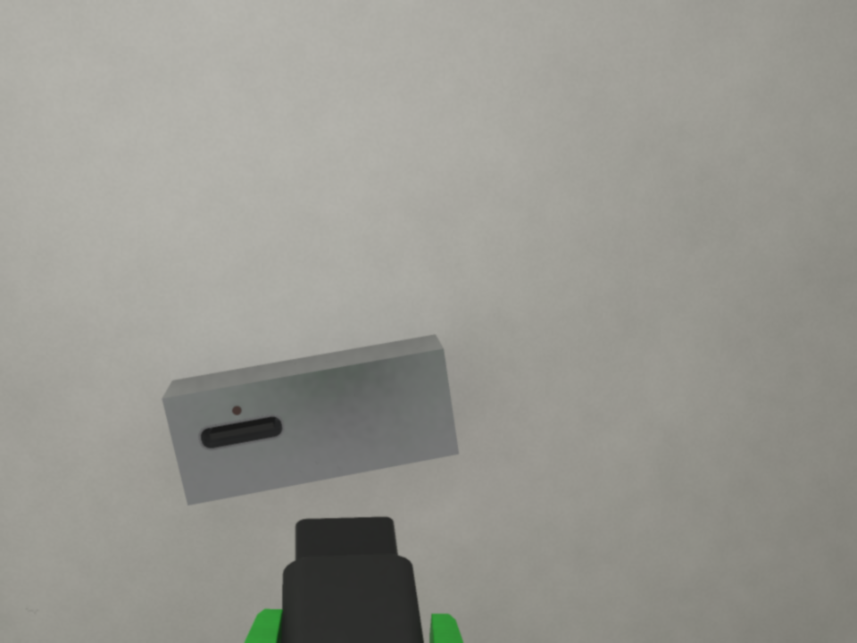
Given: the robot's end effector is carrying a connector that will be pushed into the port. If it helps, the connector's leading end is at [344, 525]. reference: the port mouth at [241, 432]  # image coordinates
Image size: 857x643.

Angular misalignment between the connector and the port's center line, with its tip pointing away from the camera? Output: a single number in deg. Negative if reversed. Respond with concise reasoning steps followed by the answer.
Tip at [344, 525]
20 mm back along its center line: [351, 624]
If it were straight, that would be at [349, 588]
The difference has a component of 40.6 px further from the camera
At about 5.87 px/mm, that's 40.6 / 5.87 = 6.9 mm
Its rear end leans asin(6.9 / 20) = 20° that way, so its tip points nearer to the camera
Answer: -20
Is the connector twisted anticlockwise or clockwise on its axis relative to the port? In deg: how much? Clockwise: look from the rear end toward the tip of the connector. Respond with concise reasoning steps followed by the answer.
Across its tip, its midline runs from [295, 526] to [393, 523]
Matched to the port, that would run from [296, 533] to [393, 517]
So it's rolled about 12° clockwise
Answer: clockwise, 12 deg
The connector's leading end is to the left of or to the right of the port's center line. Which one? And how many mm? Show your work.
Tip at [344, 525], port at [241, 432]
Gap along the axis ≈ 39.3 mm
Pushed straight in, it lands at [339, 440]
Its miss has a component of 97.9 px to the right
Scale that way ≈ 4.61 px/mm
Offset = 97.9 / 4.61 = 21.2 mm
Answer: right, 21.2 mm
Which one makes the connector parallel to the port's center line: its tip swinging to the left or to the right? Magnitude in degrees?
right, 3 deg
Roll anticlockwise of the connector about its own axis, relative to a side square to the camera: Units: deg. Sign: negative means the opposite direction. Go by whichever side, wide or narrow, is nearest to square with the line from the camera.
-6
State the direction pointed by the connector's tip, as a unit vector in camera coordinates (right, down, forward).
[-0.13, -0.56, 0.82]
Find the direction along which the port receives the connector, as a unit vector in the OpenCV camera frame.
[-0.13, -0.23, 0.96]
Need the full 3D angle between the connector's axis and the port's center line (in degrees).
20 deg
